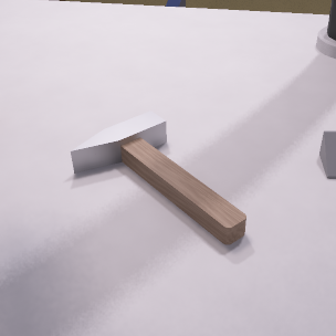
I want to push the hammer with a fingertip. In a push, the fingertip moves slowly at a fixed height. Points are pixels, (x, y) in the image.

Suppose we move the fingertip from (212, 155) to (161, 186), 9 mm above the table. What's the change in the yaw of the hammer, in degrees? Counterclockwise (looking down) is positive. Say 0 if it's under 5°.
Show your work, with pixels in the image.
In the image, it goes mostly left.
The center of mass is at (130, 143). Projected to the push's height, it's at (131, 147).
The push's line passes below the center of mass.
Pushing left, below the center of mass, turns it clockwise.
Answer: -19
